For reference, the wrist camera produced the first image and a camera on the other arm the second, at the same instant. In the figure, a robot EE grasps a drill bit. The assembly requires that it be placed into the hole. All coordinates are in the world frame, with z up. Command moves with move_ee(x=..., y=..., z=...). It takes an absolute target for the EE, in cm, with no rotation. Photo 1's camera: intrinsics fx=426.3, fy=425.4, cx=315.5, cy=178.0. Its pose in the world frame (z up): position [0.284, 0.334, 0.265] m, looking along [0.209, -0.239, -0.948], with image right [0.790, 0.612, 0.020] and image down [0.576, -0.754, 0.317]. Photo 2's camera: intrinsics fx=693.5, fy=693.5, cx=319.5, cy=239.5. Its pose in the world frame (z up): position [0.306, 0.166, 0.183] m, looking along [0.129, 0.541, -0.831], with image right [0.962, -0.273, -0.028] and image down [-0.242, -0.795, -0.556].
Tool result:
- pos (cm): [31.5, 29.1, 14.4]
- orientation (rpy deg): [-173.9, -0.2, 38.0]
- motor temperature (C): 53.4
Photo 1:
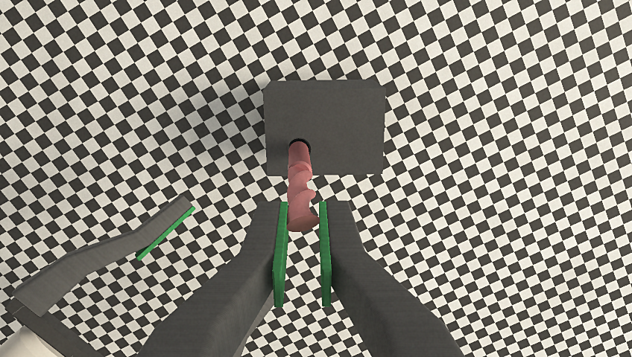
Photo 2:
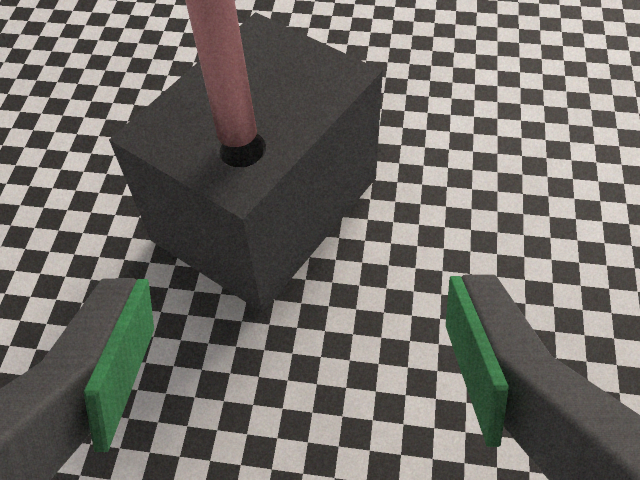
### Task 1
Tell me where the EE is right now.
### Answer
[31.5, 29.1, 14.4]
